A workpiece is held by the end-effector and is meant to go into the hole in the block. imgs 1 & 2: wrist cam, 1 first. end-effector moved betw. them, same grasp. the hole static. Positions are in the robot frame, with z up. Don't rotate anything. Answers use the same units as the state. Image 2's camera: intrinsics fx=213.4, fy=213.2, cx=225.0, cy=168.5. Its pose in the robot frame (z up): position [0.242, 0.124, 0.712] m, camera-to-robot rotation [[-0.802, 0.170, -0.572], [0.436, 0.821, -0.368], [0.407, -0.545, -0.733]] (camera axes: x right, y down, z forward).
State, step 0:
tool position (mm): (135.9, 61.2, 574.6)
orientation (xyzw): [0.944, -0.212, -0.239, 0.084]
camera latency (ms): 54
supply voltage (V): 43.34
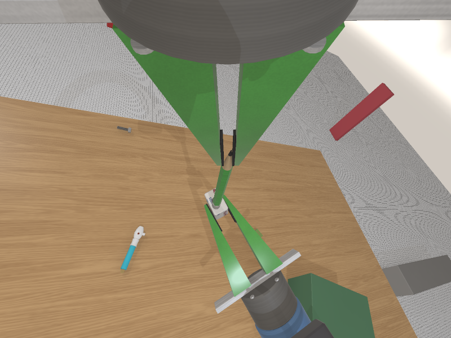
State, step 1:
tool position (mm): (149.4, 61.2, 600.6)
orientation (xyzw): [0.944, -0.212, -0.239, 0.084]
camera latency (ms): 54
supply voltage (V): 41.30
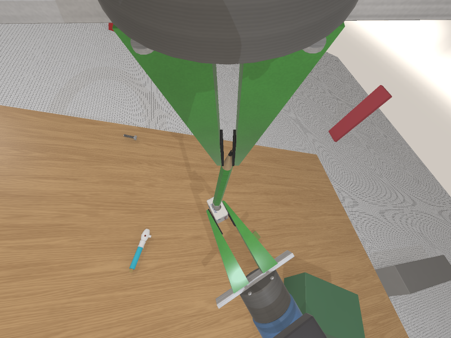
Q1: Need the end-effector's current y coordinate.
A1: 61.2
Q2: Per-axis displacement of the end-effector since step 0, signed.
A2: (13.5, 0.0, 26.0)
